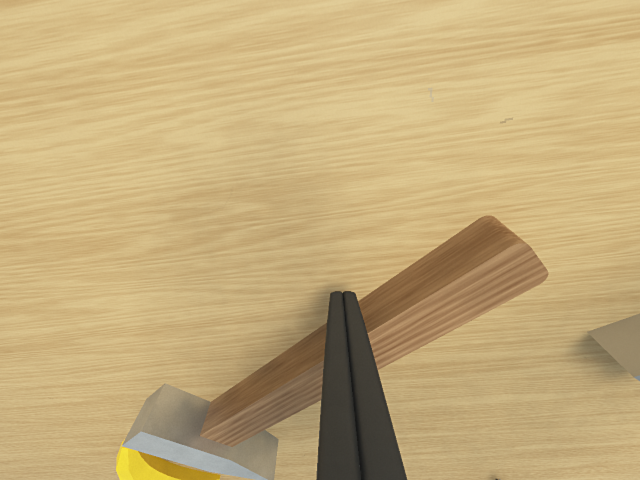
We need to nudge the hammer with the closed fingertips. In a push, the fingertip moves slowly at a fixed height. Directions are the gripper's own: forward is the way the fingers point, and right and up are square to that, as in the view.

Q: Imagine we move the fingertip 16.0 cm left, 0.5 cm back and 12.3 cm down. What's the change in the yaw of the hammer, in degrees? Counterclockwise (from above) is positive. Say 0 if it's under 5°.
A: 39

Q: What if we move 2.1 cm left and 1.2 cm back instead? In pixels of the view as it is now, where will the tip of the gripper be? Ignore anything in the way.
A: [297, 319]

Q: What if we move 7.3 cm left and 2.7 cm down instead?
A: [207, 334]

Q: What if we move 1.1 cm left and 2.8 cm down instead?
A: [320, 333]

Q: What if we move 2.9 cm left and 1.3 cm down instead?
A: [286, 317]
